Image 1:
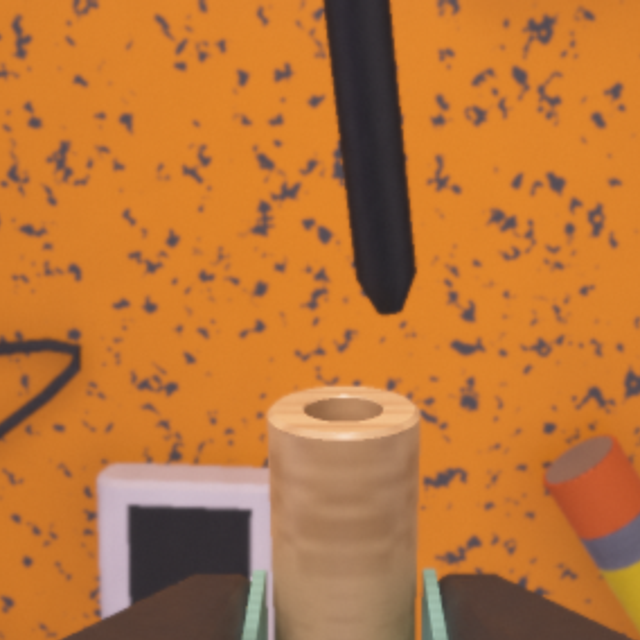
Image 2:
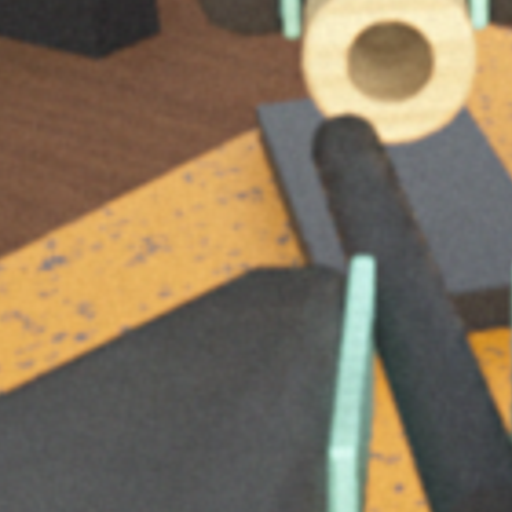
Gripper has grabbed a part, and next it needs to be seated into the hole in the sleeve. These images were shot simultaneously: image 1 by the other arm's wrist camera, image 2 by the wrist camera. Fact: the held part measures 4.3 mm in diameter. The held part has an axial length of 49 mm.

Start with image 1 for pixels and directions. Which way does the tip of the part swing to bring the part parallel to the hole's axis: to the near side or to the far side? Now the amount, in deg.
near side, 0.2 degrees
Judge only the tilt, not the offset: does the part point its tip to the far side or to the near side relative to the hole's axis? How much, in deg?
far side, 0.2 degrees
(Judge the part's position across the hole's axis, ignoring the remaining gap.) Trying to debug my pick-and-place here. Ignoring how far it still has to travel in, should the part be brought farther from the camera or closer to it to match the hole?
Closer
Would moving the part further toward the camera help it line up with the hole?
Yes
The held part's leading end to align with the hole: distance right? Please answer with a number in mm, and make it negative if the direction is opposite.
-3.3
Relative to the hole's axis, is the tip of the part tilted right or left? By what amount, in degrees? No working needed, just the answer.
right, 6.8 degrees
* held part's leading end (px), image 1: [390, 311]
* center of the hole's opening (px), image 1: [343, 408]
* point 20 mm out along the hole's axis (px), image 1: [342, 113]
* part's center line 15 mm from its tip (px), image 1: [366, 88]
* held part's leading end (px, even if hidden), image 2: [340, 132]
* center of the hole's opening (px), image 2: [390, 63]
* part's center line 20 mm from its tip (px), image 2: [387, 255]
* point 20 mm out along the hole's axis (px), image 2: [400, 172]
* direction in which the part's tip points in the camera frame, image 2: [-0.17, -0.36, 0.92]
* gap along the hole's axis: 6.4 mm
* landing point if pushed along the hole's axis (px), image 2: [340, 99]
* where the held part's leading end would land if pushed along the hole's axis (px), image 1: [389, 398]
